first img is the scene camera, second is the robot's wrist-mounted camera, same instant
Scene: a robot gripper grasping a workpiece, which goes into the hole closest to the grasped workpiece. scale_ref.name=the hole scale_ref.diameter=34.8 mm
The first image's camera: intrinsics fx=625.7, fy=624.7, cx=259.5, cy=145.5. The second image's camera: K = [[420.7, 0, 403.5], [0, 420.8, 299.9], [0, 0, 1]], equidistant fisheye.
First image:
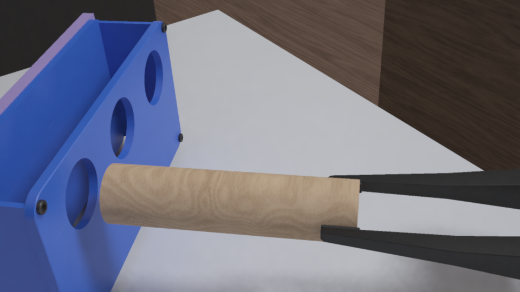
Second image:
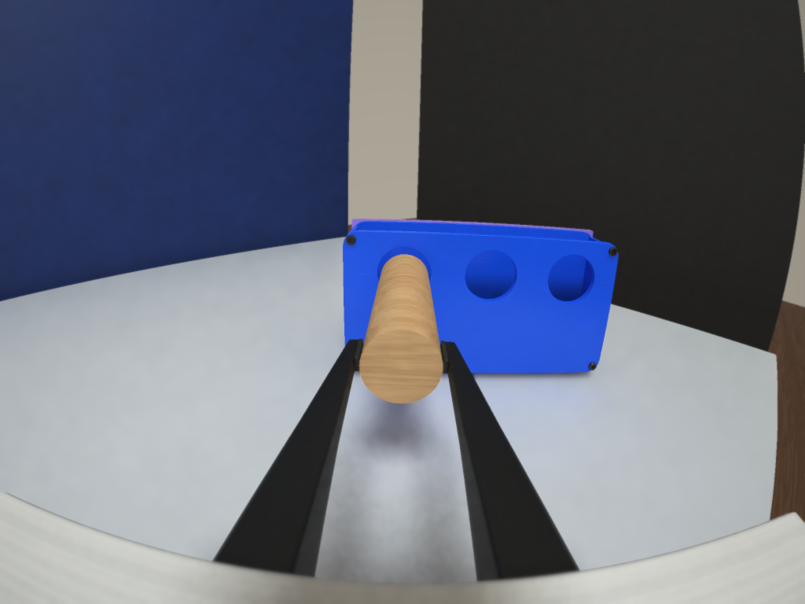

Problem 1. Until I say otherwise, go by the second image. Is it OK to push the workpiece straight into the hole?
Yes. It's lined up and straight, so push it straight in.
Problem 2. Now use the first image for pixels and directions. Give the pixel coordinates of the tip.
[112, 193]
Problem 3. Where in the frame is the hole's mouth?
[82, 193]
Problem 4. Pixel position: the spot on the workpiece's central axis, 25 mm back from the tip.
[162, 197]
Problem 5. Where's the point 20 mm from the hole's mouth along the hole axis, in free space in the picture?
[121, 196]
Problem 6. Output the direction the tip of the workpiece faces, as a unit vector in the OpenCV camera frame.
[-0.98, -0.06, 0.17]
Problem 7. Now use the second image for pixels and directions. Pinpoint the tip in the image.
[404, 277]
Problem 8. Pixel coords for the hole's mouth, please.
[404, 273]
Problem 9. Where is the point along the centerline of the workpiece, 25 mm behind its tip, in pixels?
[404, 289]
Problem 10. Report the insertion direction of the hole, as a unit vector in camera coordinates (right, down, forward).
[0.01, -0.32, 0.95]
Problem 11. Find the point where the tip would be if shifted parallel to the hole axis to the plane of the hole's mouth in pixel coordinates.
[404, 271]
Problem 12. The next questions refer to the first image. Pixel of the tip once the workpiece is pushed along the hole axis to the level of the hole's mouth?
[82, 191]
